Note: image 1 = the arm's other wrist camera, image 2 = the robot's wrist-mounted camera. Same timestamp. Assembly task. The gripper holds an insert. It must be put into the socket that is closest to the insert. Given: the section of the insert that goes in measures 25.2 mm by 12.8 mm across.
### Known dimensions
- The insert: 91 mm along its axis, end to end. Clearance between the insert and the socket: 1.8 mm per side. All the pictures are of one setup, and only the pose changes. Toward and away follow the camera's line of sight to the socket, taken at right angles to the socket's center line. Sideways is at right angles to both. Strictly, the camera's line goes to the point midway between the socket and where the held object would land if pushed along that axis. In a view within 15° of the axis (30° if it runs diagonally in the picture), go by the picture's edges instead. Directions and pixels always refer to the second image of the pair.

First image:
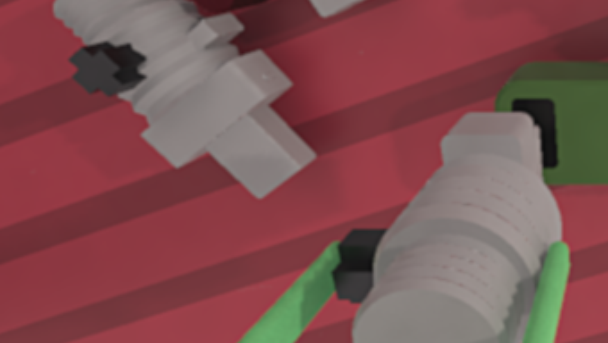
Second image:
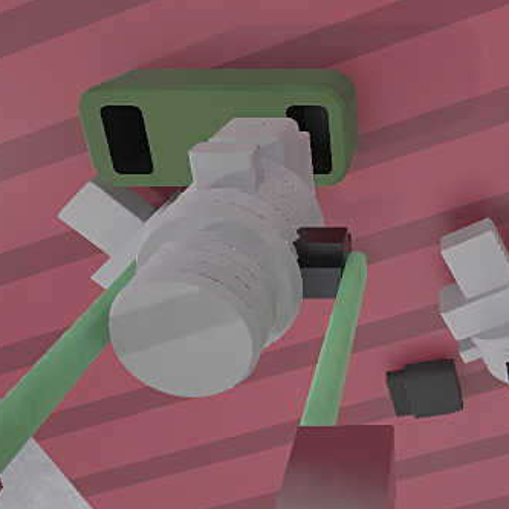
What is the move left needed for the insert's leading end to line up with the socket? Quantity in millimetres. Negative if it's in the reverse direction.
0.0
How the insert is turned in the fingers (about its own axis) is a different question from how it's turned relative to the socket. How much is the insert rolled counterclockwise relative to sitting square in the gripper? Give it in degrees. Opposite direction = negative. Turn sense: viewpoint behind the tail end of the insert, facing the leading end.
0
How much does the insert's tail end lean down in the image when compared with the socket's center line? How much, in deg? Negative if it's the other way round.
0
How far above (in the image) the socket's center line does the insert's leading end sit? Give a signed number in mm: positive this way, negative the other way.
0.0
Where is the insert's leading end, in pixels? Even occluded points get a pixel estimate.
[294, 164]
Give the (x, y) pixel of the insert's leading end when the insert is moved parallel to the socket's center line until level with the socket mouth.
[309, 140]

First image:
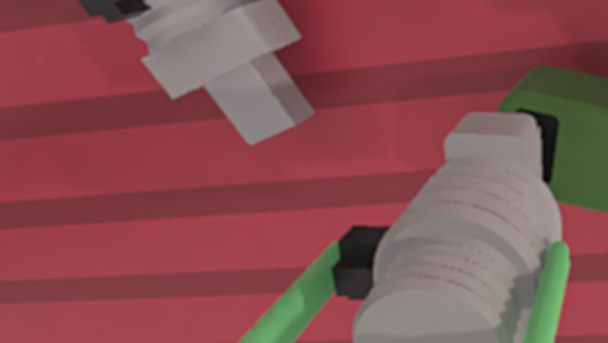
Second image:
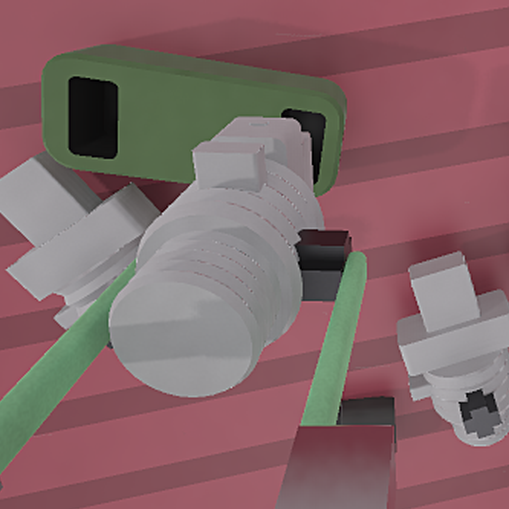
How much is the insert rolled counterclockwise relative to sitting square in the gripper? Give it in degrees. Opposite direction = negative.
-2
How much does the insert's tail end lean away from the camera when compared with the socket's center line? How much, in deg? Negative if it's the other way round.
7
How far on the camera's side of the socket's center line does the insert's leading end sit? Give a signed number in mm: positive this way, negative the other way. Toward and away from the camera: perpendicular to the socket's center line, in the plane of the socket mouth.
-2.0
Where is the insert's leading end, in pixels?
[294, 164]
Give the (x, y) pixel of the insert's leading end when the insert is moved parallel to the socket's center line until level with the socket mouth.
[299, 153]

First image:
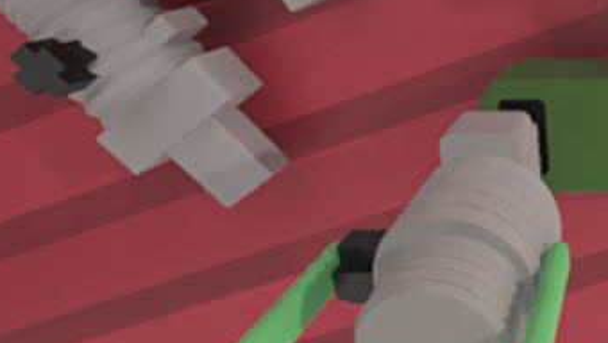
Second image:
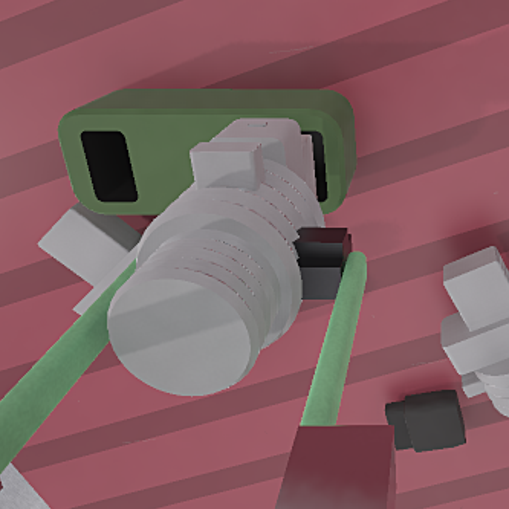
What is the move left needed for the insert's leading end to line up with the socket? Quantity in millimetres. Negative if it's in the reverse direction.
-0.1
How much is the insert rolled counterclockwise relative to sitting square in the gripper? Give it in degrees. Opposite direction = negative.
0
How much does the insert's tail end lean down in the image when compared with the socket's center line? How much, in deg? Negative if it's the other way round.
-1
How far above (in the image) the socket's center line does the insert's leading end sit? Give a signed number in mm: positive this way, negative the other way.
3.6
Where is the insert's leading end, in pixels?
[297, 166]
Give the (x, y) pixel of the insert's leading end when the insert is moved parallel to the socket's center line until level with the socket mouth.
[302, 158]

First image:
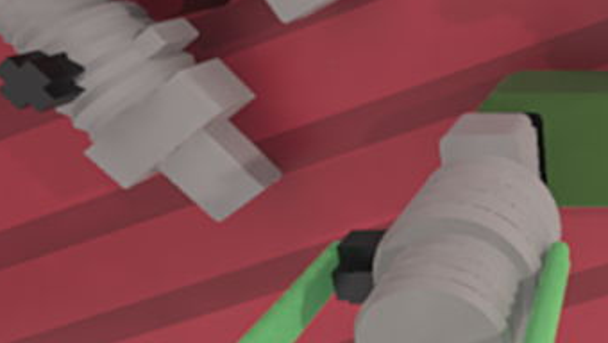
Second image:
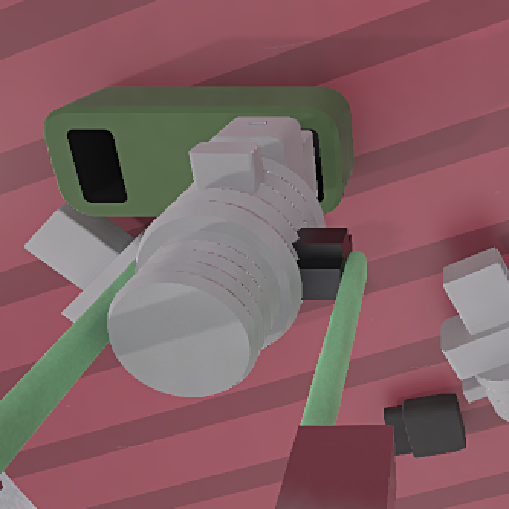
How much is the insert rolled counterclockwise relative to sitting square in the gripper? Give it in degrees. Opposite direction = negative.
0
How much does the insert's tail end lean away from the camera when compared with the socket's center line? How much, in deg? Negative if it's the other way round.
1
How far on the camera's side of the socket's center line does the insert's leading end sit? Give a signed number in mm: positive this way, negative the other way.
2.1
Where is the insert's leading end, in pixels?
[298, 163]
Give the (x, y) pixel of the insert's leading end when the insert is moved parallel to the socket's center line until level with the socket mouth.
[299, 161]

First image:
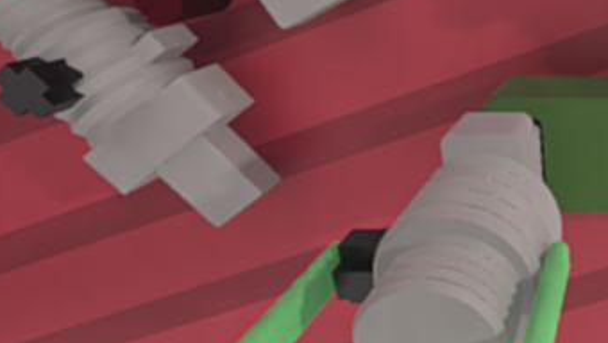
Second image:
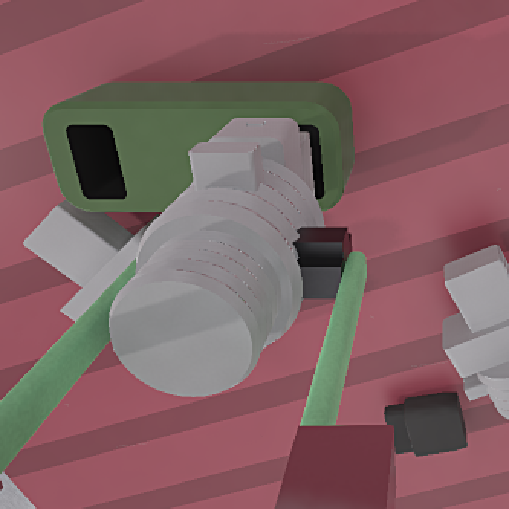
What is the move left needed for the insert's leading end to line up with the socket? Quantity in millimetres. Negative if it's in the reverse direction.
-1.2
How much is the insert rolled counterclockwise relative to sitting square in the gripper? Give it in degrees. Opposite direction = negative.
0
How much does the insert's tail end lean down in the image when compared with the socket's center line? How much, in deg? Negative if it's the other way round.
0
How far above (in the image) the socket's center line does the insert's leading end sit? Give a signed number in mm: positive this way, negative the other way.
-0.1
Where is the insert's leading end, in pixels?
[295, 164]
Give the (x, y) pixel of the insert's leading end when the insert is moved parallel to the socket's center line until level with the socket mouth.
[295, 163]

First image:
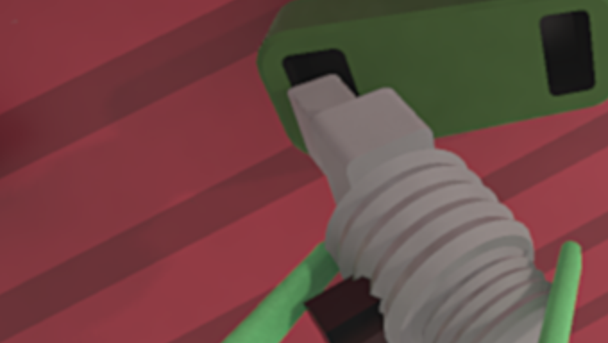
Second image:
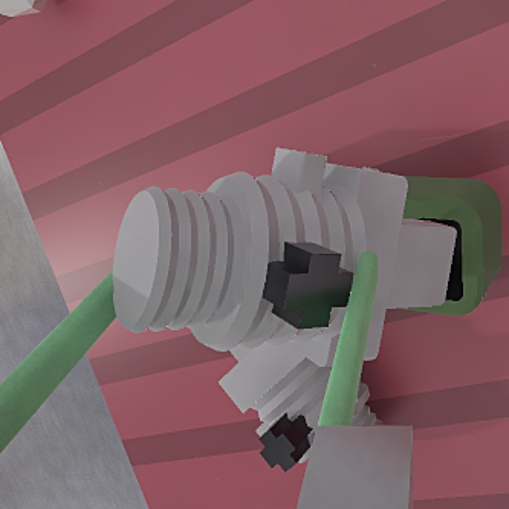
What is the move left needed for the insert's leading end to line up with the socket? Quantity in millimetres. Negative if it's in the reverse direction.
1.8
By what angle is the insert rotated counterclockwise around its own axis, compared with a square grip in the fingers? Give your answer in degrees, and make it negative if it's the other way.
-14
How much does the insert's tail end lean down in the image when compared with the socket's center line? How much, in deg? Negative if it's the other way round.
-16
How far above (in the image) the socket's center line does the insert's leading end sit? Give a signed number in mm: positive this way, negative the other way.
1.8
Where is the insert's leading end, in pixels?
[437, 262]
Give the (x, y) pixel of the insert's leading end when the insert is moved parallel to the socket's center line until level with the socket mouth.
[444, 255]
